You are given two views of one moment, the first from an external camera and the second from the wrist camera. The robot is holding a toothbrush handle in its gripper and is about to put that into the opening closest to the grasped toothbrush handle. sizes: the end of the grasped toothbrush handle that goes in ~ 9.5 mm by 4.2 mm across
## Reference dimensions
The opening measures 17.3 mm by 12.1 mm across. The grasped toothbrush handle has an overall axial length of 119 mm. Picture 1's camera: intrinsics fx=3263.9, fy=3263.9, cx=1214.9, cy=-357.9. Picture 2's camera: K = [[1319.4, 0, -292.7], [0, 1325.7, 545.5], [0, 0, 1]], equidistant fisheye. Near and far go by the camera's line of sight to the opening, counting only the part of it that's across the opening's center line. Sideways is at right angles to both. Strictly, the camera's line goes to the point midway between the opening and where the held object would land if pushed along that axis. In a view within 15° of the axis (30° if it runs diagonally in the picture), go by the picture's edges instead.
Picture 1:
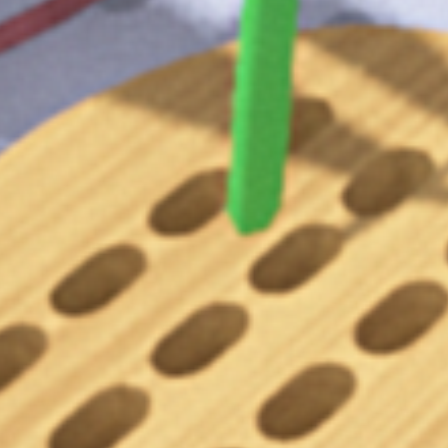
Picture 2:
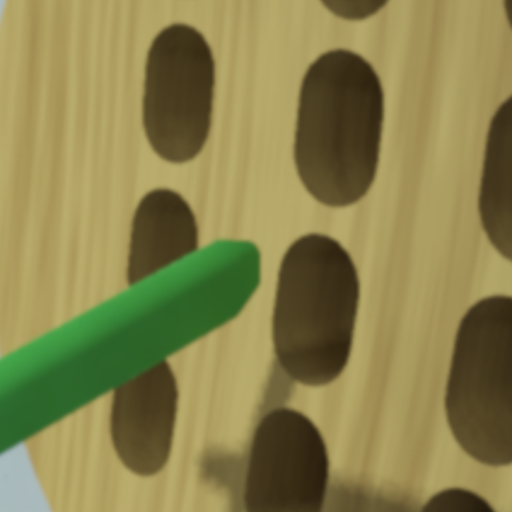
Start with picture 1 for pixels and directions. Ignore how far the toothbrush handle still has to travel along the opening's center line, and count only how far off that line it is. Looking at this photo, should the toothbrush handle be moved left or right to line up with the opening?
It should be moved right.
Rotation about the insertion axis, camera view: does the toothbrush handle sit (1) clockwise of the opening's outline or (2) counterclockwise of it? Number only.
1
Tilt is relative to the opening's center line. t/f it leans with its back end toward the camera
false
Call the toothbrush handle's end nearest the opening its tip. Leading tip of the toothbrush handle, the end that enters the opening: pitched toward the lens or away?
Toward the lens
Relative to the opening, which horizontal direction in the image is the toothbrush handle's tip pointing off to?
Left
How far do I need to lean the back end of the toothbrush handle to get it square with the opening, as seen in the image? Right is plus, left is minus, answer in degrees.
-19°
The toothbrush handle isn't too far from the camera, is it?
No, it isn't.
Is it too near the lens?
Yes
